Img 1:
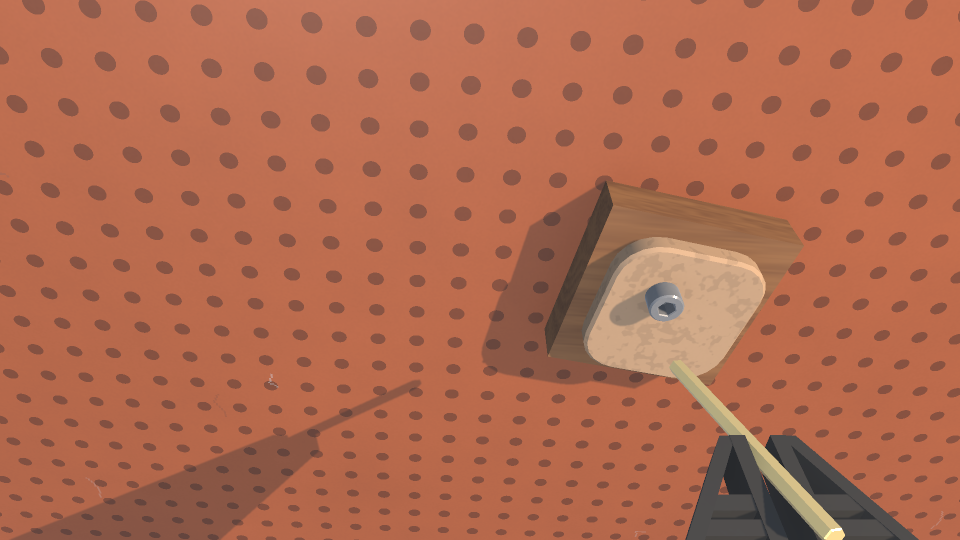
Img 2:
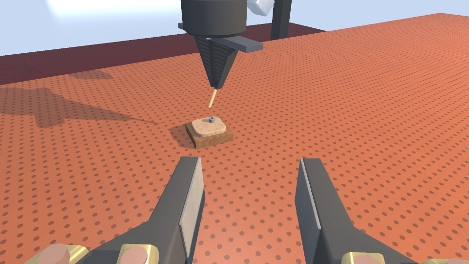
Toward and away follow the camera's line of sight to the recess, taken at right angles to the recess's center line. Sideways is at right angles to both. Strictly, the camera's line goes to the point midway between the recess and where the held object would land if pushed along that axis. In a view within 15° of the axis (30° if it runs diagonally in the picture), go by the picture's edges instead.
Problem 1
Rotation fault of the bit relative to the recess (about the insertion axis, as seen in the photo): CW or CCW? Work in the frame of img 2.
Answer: CCW

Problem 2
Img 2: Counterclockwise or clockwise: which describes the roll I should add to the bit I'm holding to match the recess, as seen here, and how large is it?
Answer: Clockwise, 13.7°.

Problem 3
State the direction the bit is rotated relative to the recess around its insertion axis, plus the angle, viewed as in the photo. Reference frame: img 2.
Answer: counterclockwise, 13.7°

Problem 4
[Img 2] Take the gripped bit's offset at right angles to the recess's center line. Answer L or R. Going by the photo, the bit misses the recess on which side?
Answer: L

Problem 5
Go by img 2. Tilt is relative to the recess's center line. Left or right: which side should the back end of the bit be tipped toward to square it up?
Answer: Left

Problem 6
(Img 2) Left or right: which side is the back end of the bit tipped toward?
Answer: Right

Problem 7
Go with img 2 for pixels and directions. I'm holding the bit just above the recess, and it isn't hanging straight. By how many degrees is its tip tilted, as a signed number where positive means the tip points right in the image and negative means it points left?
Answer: -20.1°
